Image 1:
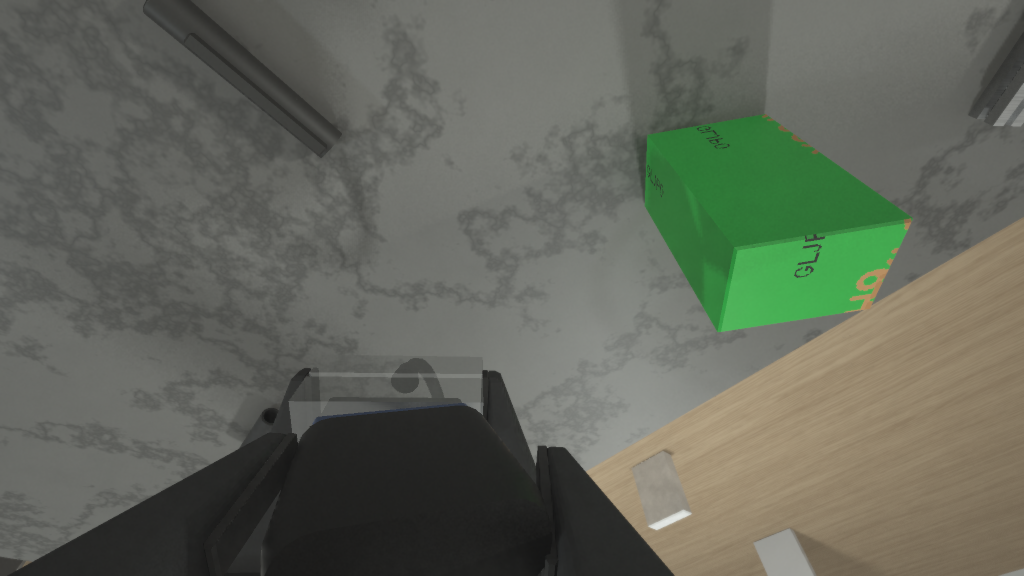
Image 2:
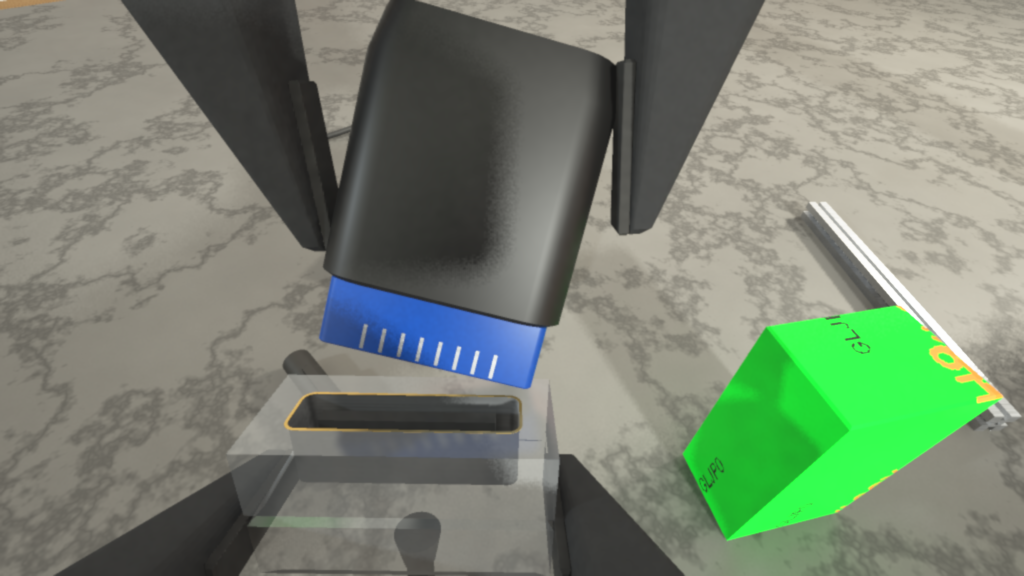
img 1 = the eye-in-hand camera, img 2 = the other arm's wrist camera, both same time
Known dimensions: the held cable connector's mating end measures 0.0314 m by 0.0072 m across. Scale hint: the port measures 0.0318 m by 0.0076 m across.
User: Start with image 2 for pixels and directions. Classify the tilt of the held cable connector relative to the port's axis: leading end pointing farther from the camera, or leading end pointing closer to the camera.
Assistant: closer

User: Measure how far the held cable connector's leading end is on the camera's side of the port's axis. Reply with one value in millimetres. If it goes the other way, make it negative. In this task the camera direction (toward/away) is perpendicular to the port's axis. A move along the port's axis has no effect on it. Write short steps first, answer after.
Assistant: Image 2: leading end at (428, 359), port at (407, 411)
Image 1: leading end at (394, 425), port at (388, 435)
Let g be the gap along the axis, d the offset away from image 2's camera, and s the offset to the right in image 2
s ≈ 3.5 mm
In image 2 it looks 7.2 mm out along the axis: 0.79 g + 0.61 d - 0.02 s = 7.2
In image 1 it looks -2.2 mm out along the axis: 0.61 g - 0.7 d - 0.38 s = -2.2
Solving: g = 4.9 mm, d = 5.5 mm
Answer: -5.5

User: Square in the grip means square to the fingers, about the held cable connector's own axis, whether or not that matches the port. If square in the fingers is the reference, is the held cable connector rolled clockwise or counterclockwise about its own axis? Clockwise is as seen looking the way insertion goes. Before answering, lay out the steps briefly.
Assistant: Across its leading end, its midline runs from (325, 334) to (529, 382)
Square in the fingers, that would run from (327, 333) to (529, 384)
So it's rolled about 3° counterclockwise
Answer: counterclockwise
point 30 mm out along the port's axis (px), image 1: (355, 550)
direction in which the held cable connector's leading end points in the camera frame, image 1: [-0.31, -0.06, 0.95]
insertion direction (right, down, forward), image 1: [-0.07, -0.32, 0.95]
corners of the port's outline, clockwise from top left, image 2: (306, 393), (518, 397), (519, 432), (283, 428)
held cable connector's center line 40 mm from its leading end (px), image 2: (493, 90)
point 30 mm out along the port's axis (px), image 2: (390, 203)
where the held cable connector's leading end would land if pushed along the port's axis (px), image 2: (430, 386)
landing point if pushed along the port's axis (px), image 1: (398, 412)

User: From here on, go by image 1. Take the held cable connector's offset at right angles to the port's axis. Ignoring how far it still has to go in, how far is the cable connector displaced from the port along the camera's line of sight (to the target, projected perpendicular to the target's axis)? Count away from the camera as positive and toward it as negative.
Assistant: -6.5 mm

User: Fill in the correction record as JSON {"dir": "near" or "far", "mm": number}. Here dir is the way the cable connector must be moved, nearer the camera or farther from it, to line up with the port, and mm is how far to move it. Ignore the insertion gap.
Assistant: {"dir": "far", "mm": 6.5}
